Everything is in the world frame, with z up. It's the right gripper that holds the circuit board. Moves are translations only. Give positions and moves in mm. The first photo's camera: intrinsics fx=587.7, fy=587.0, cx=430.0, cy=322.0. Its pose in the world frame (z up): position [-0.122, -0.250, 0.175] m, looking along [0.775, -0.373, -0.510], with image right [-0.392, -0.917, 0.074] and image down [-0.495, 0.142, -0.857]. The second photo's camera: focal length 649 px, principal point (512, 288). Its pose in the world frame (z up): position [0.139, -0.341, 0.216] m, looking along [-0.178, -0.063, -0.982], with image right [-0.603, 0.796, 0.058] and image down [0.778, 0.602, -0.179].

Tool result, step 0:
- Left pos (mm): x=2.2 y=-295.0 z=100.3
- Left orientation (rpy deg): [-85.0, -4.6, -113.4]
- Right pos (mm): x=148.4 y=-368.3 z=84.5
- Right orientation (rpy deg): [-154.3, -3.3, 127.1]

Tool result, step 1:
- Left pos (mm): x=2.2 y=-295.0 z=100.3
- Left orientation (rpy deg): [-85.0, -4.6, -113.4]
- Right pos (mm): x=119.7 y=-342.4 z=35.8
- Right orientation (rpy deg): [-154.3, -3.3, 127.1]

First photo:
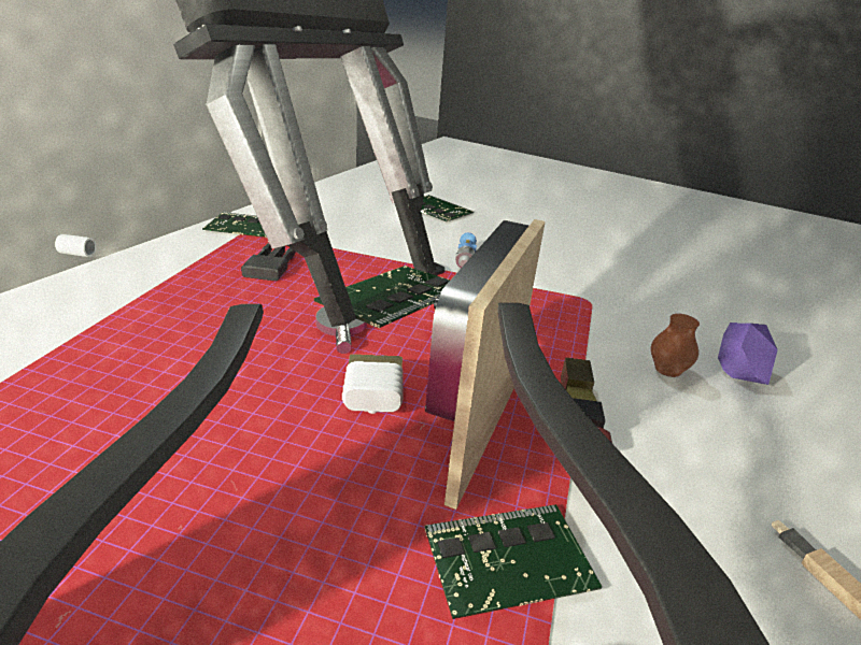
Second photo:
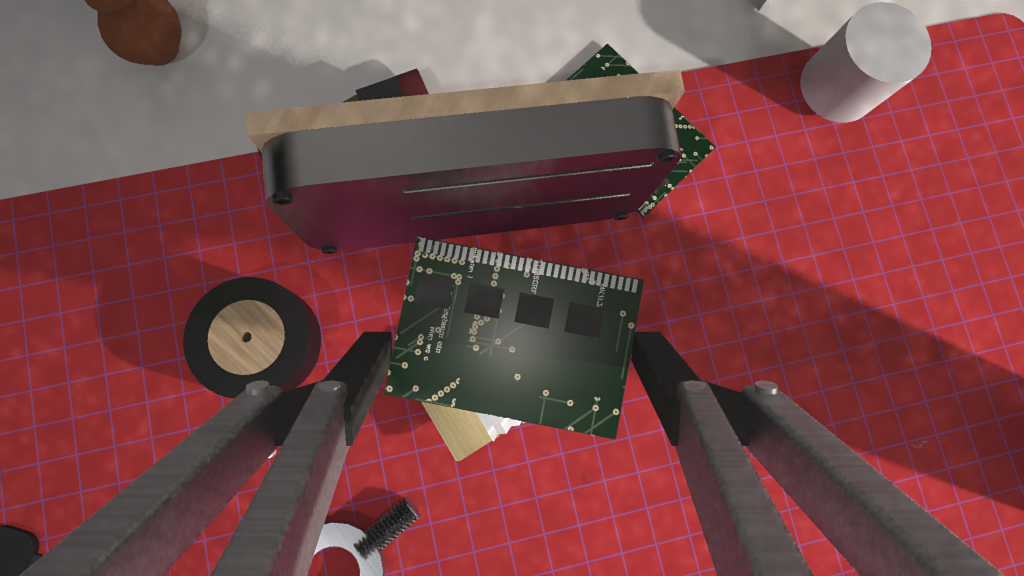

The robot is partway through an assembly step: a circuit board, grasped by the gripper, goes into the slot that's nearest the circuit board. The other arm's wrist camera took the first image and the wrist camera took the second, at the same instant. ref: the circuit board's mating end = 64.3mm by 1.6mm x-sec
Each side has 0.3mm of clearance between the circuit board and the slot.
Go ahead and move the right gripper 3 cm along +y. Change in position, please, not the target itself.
x=0.0 y=30.0 z=0.0
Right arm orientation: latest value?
[-154.3, -3.3, 127.1]
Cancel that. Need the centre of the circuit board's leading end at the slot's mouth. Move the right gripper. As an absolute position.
x=106.5 y=-354.0 z=28.4
